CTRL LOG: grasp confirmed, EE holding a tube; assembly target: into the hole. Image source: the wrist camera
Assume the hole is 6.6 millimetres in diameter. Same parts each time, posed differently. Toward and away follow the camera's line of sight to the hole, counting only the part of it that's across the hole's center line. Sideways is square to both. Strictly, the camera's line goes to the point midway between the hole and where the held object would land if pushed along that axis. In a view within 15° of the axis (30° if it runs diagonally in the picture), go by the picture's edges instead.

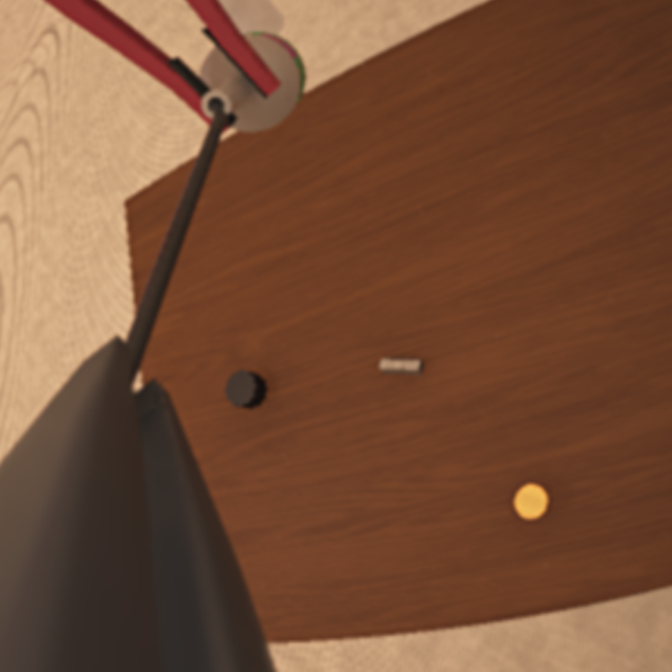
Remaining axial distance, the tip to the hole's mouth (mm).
Can't tell exactly at this size: roughly 0 to 9 mm. A closer look would help.

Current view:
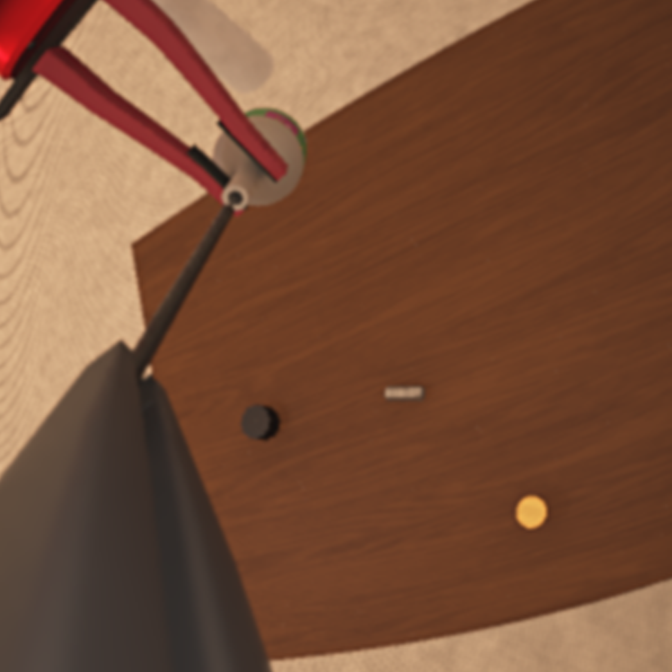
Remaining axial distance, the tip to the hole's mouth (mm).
Can't tell exactly at this size: roughly 0 to 23 mm. A closer look would help.

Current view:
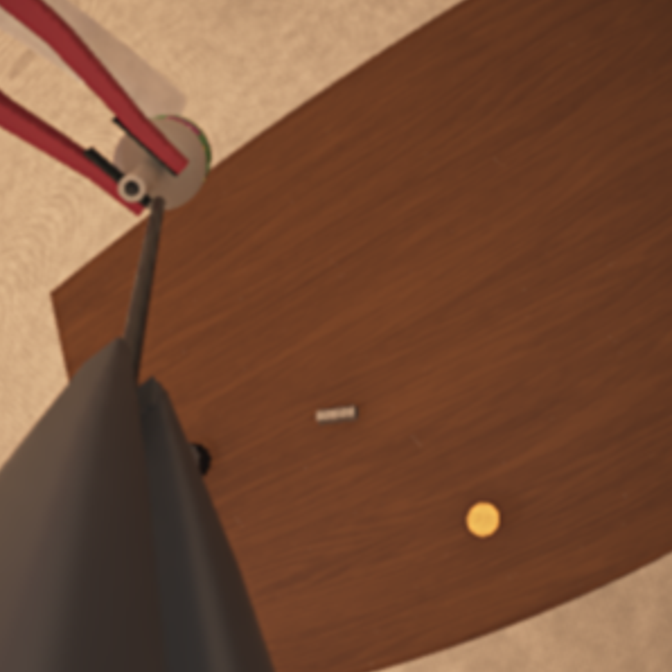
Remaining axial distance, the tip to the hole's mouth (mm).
Can't tell exactly at this size: roughly 0 to 6 mm. A closer look would help.

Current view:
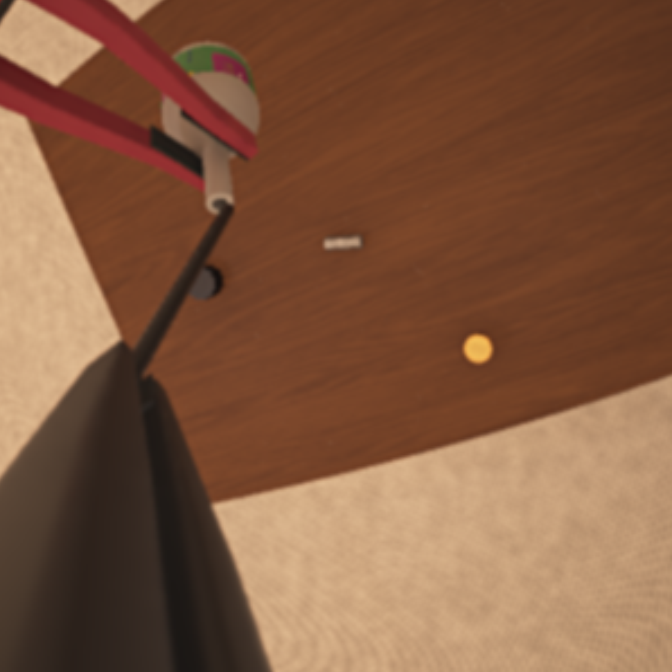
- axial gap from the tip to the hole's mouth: 7.4 mm
